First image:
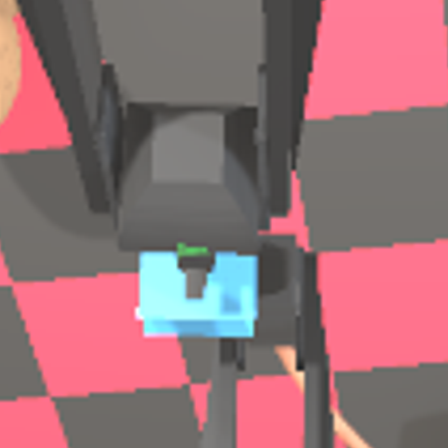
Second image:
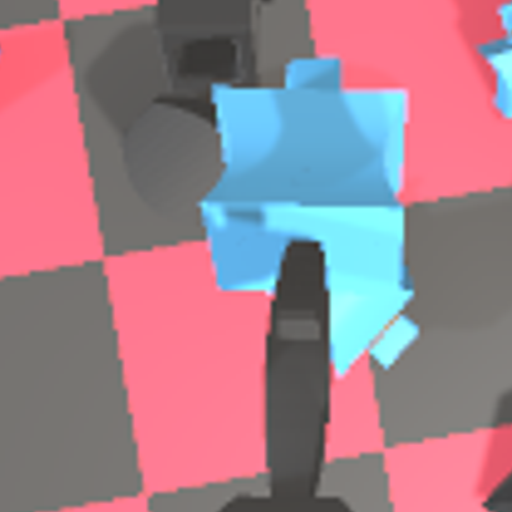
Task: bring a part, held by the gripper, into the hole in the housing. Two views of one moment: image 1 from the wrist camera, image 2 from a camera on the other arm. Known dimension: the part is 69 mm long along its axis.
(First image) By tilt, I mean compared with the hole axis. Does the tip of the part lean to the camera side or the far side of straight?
It leans to the far side, by 2°.
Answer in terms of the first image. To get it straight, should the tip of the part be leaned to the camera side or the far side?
Lean it 2° to the camera side.
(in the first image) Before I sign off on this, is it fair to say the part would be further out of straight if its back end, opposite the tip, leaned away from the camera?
No
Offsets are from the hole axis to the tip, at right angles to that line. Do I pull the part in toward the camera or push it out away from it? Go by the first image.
Push it out away from the camera, 2.2 mm.
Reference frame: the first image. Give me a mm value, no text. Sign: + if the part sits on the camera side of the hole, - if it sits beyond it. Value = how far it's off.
2.2
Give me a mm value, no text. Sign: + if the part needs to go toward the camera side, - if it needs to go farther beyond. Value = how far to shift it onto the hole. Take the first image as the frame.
-2.2
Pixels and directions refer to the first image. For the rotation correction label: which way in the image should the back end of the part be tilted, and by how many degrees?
Left, 2°
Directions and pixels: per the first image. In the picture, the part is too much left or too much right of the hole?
Too much left
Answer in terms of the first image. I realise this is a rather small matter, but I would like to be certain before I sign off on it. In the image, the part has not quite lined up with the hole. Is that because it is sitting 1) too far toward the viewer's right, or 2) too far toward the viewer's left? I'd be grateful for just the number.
2
